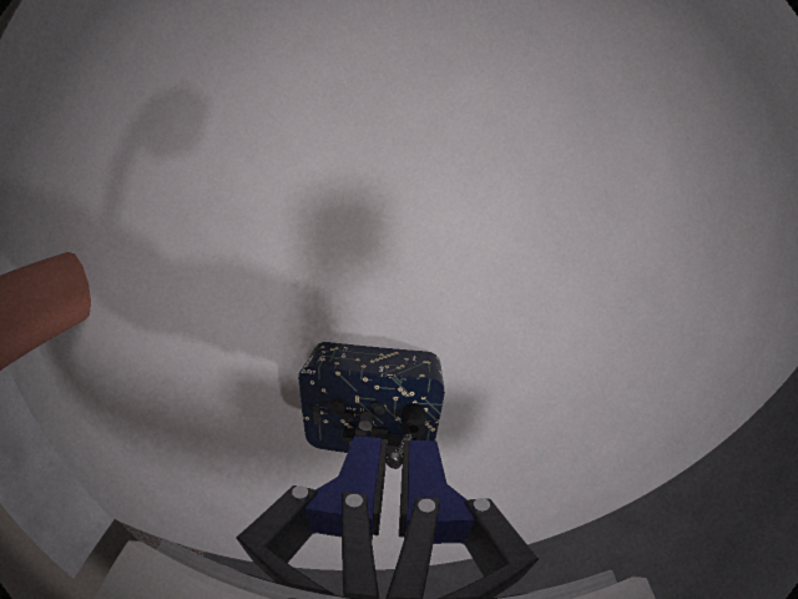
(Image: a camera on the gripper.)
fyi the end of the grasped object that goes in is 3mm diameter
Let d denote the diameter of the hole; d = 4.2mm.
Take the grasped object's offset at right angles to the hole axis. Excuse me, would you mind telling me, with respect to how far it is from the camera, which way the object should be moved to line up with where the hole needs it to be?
Nearer the camera

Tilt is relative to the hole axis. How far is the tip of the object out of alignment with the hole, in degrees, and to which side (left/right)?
18 degrees, right

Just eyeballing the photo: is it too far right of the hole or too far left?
It's too far left.

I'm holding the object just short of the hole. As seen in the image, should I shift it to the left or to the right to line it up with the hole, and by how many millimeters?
To the right, 1.8 mm

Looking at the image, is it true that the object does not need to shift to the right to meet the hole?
No

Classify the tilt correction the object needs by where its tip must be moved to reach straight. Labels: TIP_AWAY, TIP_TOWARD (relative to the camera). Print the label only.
TIP_TOWARD

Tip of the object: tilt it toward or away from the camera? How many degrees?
Toward, 5°
